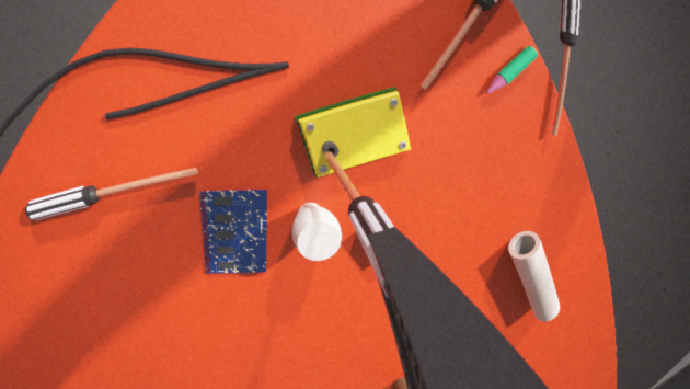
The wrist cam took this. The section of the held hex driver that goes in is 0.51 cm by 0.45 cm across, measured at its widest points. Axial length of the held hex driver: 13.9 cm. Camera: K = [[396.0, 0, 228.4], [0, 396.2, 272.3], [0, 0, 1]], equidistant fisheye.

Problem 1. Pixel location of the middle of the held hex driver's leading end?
(328, 154)

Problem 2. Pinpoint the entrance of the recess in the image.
(331, 151)

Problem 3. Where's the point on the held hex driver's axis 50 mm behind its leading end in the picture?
(347, 185)

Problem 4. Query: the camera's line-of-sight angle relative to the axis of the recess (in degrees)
22°

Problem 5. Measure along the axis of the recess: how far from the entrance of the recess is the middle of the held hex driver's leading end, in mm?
5 mm

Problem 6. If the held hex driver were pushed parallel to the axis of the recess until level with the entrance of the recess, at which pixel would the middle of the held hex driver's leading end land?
(326, 152)

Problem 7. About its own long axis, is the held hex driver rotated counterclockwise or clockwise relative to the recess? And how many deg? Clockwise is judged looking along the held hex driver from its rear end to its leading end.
Can't tell exactly from this view: somewhere between 24° clockwise and 11° counterclockwise. A closer look or another angle would help.

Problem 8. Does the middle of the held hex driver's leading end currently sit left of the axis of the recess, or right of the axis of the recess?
Left

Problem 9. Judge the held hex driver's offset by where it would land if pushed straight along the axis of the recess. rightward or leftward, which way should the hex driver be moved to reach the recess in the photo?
rightward

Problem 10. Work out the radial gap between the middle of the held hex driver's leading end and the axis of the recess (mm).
3 mm
